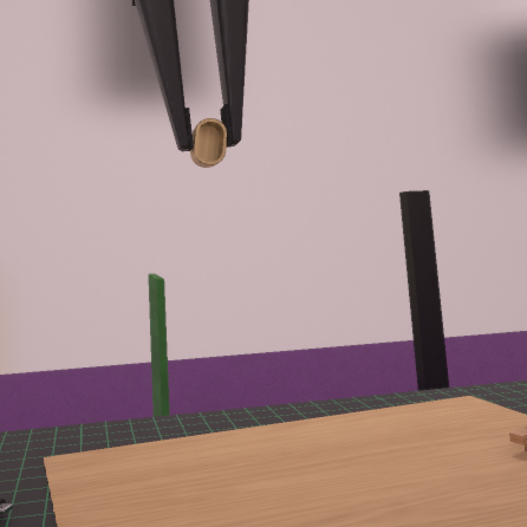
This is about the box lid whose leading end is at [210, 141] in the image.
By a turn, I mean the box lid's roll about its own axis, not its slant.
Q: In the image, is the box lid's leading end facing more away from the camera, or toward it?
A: Toward
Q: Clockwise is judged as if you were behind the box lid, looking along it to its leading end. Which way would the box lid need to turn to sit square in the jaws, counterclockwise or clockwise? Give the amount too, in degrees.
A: Clockwise, 11.0 degrees
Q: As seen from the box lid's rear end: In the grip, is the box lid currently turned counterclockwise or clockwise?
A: Counterclockwise
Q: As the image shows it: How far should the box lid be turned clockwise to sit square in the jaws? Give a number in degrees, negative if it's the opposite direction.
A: -11.0
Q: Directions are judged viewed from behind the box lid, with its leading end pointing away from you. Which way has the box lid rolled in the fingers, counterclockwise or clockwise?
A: Counterclockwise
